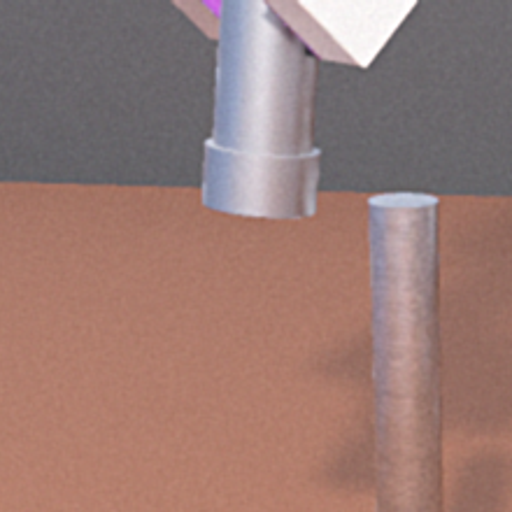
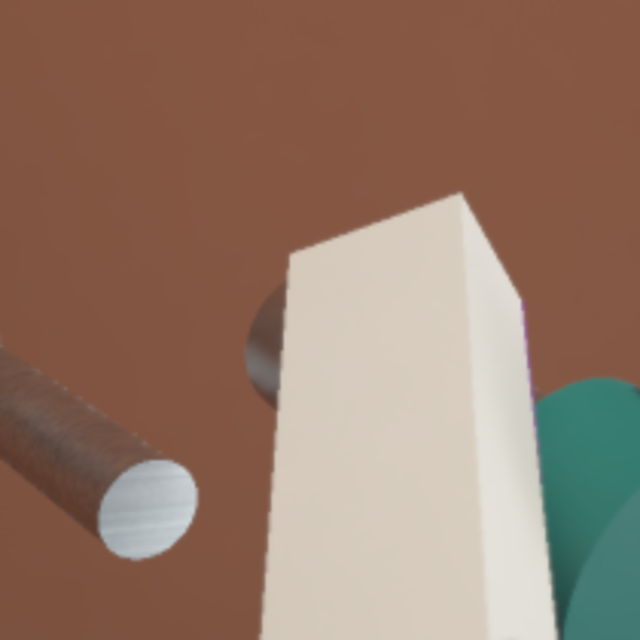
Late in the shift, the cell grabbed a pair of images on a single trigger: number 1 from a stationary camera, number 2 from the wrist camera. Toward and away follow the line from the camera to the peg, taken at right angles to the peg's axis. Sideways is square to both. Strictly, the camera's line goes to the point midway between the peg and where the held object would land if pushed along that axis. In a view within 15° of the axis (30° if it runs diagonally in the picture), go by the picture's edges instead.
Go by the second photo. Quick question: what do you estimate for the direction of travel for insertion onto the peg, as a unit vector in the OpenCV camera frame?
[-0.70, -0.31, 0.64]
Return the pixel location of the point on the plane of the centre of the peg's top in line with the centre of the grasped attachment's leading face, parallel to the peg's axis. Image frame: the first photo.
[259, 217]
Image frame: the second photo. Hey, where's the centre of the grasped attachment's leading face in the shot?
[316, 341]
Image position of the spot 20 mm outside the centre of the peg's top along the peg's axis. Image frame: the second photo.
[243, 580]
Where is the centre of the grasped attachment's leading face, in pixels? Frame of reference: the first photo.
[259, 208]
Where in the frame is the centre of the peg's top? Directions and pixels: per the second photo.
[149, 509]
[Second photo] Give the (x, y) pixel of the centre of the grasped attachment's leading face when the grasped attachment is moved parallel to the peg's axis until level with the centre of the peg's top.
[309, 337]
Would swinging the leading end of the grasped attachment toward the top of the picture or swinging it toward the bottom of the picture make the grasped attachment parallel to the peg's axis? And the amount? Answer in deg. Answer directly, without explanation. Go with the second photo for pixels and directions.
6° down
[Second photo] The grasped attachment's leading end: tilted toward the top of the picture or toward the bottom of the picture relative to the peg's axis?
Up
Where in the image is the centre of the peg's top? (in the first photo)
[403, 200]
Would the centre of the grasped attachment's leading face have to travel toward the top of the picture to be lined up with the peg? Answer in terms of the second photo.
No
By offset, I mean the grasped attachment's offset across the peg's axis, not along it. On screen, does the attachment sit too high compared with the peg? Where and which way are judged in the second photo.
Yes
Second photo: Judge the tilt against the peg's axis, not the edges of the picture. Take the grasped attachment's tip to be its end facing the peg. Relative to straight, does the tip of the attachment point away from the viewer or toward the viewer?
away
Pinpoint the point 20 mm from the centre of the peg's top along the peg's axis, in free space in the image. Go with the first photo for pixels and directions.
[401, 85]
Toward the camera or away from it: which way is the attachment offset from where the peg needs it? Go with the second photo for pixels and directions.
Away
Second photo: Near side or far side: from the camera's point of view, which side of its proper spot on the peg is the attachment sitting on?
Far side
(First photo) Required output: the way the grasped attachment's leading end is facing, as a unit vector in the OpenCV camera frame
[-0.11, 0.95, 0.29]
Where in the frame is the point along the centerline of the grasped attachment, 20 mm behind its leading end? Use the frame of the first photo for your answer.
[266, 89]
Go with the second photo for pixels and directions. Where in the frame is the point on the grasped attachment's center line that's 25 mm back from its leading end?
[435, 420]
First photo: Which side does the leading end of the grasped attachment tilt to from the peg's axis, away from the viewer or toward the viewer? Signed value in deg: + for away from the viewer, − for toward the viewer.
-2
